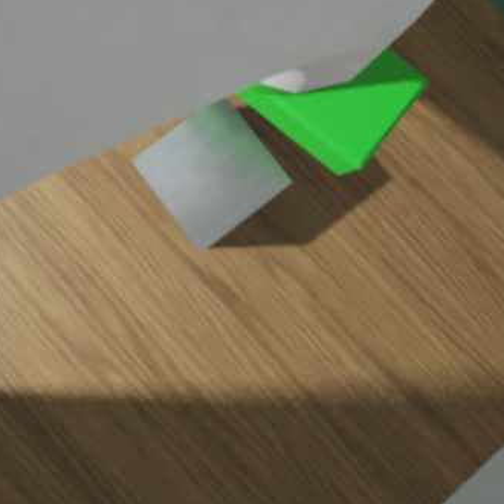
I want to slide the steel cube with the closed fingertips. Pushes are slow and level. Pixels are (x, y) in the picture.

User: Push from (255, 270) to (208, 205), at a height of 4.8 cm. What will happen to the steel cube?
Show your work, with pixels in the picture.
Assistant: In the picture, it goes mostly up.
The center of mass is at (209, 175).
The push's line passes left of the center of mass.
Pushing up, left of the center of mass, turns it clockwise.
Answer: It slides, and turns clockwise by about 10° (seen from above).
